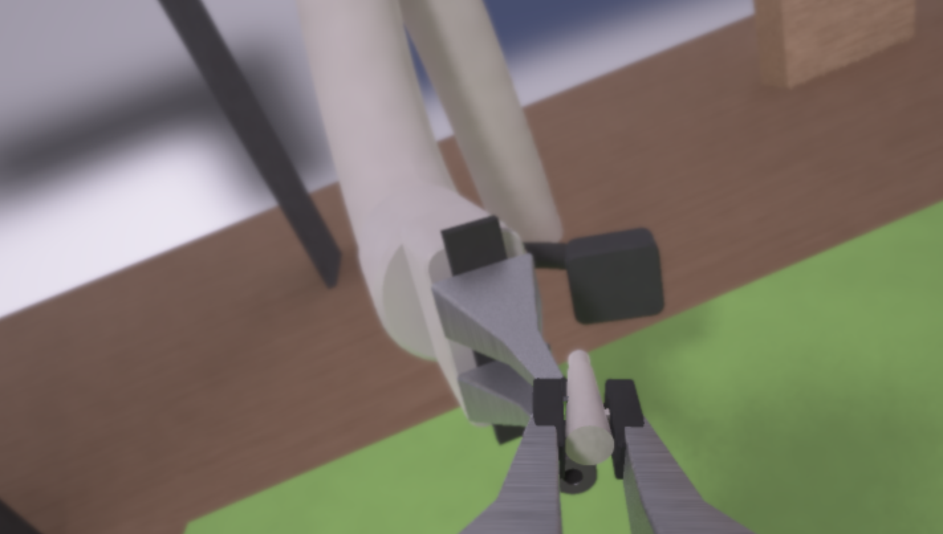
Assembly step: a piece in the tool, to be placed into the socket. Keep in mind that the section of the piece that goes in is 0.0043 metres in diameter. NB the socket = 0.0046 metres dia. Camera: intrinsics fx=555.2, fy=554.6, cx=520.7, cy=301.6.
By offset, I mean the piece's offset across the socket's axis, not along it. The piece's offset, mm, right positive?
3.6 mm
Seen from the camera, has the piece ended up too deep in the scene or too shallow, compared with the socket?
Too shallow
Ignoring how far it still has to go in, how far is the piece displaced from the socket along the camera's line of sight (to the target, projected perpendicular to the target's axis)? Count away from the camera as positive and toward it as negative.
-32.3 mm
